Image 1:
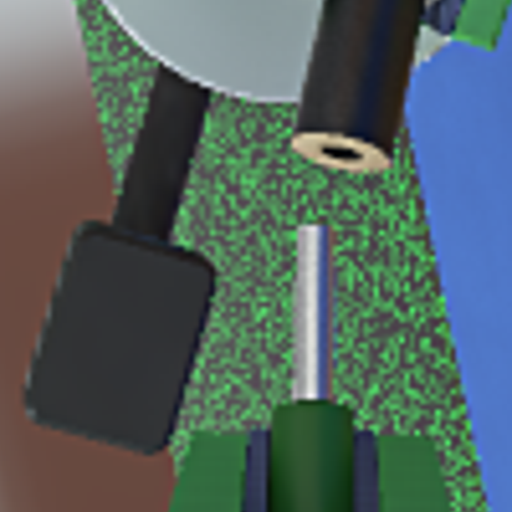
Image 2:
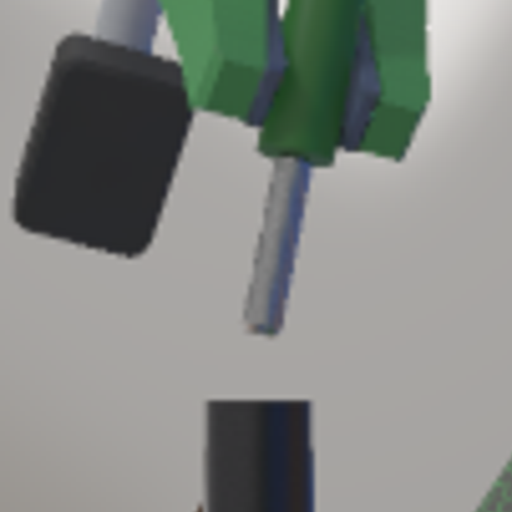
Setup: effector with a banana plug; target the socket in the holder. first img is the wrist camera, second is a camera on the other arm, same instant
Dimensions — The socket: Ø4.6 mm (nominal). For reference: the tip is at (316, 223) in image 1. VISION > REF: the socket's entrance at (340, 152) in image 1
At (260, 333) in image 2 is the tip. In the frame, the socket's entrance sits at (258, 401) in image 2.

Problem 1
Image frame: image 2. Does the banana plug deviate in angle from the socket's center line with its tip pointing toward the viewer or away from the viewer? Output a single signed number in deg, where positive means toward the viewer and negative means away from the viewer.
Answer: +3
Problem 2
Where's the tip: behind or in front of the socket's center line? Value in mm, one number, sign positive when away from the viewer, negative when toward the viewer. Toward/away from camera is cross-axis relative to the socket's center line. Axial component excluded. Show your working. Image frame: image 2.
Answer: Image 2: tip at (260, 333), socket at (258, 401)
Image 1: tip at (316, 223), socket at (340, 152)
Let g be the gap along the axis, d the offset away from image 2's camera, and s the offset to the right in image 2
s ≈ 0.2 mm
In image 2 it looks 6.4 mm out along the axis: 1.0 g - 0.01 d = 6.4
In image 1 it looks 7.5 mm out along the axis: 0.95 g - 0.3 d + 0.06 s = 7.5
Solving: g = 6.4 mm, d = -4.8 mm
Final answer: -4.8
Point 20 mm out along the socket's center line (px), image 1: (296, 351)
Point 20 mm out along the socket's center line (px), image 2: (258, 201)
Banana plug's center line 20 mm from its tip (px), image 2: (298, 138)
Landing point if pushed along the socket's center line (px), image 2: (260, 400)
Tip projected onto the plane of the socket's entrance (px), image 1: (329, 164)
